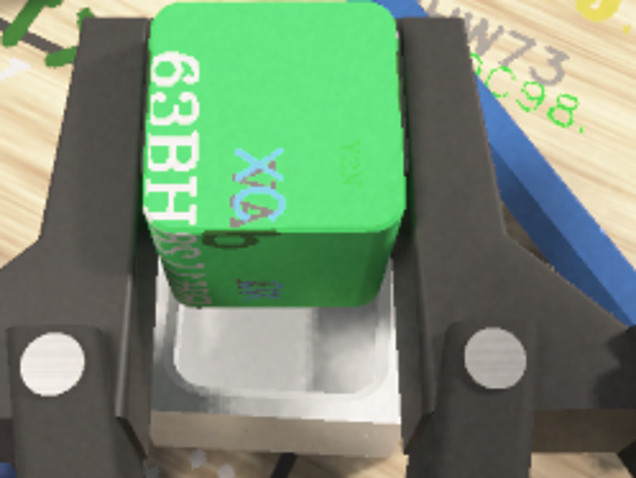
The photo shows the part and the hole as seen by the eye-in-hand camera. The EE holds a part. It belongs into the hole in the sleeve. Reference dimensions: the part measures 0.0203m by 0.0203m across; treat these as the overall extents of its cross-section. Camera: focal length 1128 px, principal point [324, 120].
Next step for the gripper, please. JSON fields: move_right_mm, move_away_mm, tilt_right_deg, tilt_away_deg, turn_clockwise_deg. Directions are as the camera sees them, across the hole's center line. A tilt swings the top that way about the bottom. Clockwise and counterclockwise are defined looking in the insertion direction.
{"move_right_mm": 0.5, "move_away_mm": -3.2, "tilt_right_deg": 0, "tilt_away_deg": 3, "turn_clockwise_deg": 4}
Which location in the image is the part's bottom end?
[275, 207]
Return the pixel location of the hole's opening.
[280, 287]
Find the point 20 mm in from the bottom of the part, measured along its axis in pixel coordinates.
[274, 125]
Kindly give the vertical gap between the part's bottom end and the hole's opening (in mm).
15.1 mm
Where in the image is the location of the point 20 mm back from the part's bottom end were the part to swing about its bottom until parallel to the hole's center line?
[275, 114]
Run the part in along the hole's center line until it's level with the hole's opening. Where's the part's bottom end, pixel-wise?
[275, 259]
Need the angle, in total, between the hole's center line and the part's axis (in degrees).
3.0°
